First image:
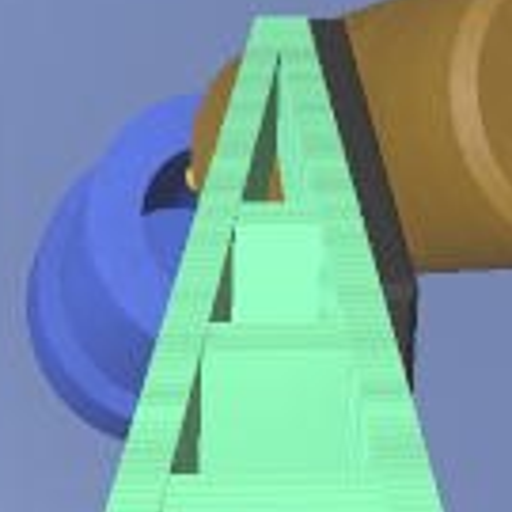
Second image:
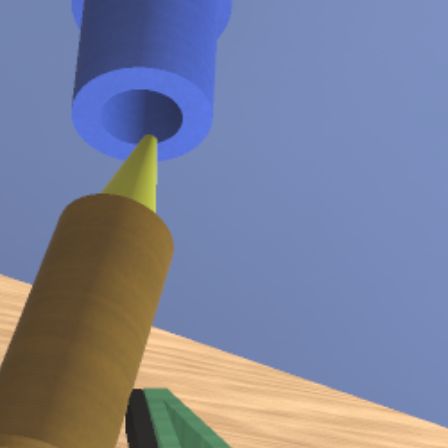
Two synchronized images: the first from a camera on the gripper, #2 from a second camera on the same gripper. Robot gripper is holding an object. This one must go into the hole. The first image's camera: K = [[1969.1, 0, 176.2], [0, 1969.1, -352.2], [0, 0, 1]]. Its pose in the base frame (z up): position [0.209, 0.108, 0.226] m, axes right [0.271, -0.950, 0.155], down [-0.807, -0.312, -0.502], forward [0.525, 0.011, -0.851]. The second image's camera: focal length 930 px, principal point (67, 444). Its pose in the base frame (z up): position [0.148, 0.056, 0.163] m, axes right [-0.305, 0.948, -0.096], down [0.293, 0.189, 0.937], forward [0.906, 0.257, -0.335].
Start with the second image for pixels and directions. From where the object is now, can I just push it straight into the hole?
No. Swing the object's tail end 10° right and 12° to the far side, pivoting on its leading end. Move the object 1.5 mm left and 3.0 mm to the near side. Then slide it straight in.
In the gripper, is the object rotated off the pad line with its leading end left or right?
Right
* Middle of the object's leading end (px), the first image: (199, 176)
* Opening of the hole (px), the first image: (216, 219)
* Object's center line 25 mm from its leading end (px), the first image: (325, 151)
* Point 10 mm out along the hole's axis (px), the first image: (239, 185)
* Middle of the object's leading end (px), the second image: (149, 140)
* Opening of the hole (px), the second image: (141, 118)
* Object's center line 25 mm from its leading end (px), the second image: (107, 260)
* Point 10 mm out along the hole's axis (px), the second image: (136, 175)
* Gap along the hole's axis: 1.5 mm
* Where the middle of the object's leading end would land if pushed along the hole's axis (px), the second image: (150, 132)
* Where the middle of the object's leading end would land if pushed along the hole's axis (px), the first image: (196, 182)
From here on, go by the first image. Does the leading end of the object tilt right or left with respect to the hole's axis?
Left
